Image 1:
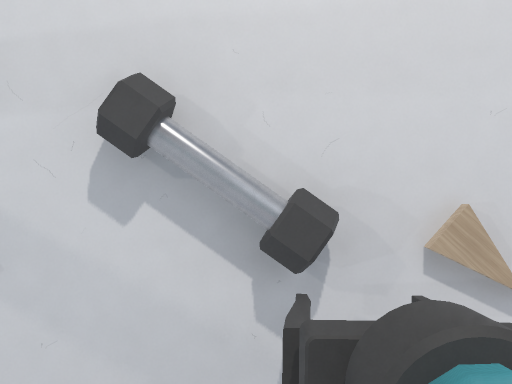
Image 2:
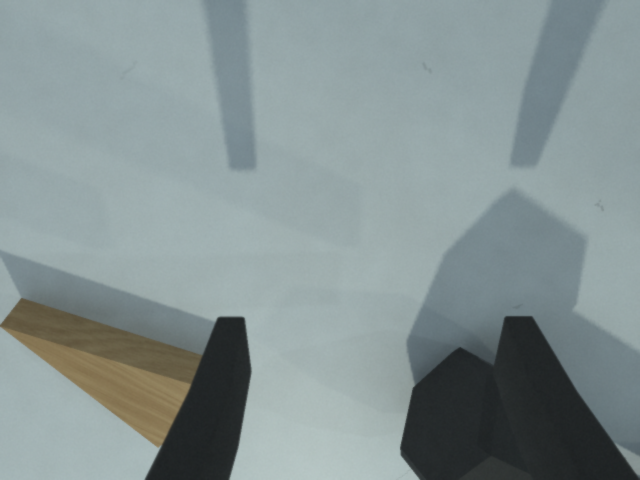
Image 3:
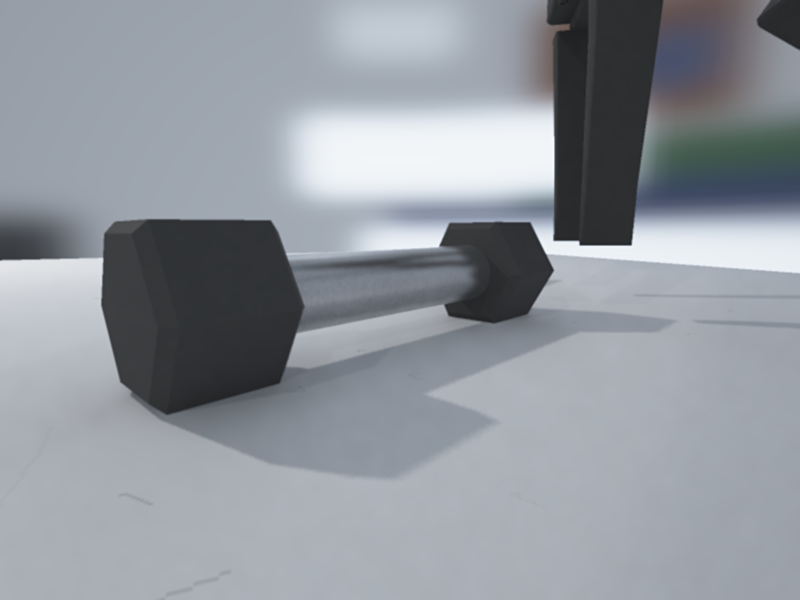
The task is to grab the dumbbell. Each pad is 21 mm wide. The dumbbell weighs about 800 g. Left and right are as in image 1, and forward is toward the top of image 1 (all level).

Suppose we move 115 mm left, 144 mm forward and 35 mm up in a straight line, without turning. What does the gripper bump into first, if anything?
Nothing
